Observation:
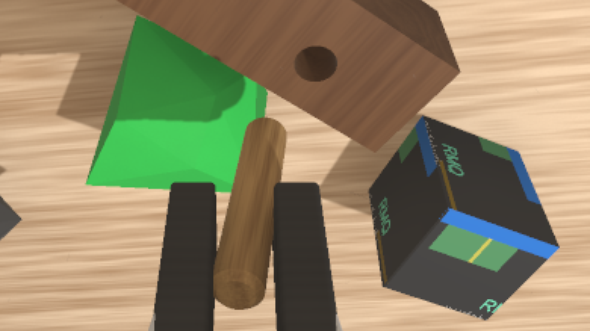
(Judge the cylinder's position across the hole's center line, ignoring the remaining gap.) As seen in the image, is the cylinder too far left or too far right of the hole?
Too far left

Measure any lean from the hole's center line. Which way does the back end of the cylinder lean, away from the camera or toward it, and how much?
Toward the camera, 5 degrees.

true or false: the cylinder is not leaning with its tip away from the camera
false

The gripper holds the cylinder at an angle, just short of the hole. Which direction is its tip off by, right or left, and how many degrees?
Right, 5 degrees

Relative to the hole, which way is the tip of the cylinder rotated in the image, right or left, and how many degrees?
Right, 5 degrees

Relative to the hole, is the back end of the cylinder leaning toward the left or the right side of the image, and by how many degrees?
Toward the left side, 5 degrees

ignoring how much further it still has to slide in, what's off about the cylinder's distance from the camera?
it's too far
